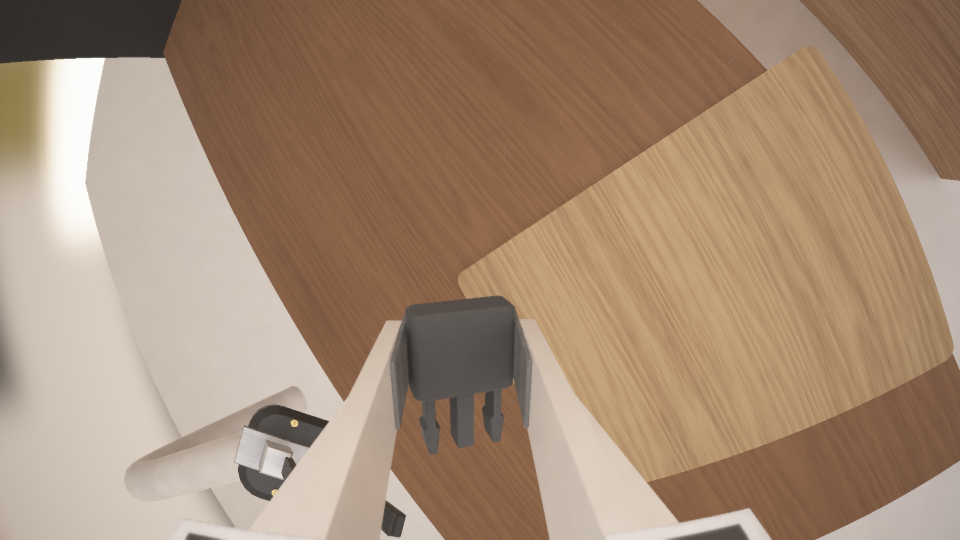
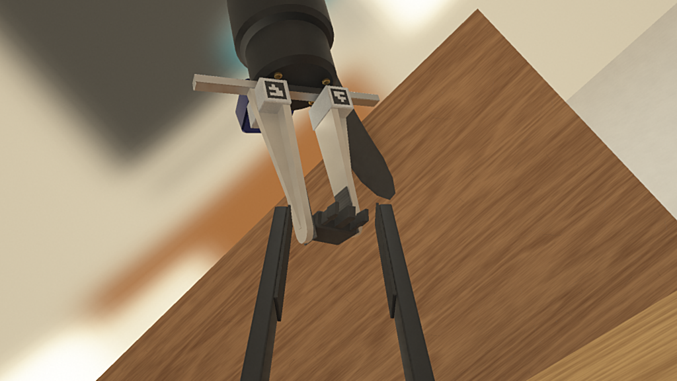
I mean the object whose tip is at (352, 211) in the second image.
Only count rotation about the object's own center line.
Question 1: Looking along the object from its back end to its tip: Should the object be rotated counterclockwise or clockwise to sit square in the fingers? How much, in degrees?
17 deg clockwise
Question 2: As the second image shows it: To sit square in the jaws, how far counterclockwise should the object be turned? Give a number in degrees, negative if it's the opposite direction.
17
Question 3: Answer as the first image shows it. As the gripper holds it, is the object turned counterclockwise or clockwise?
Counterclockwise
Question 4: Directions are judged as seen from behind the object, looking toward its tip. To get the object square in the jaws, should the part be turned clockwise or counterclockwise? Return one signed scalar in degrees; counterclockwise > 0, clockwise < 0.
-17
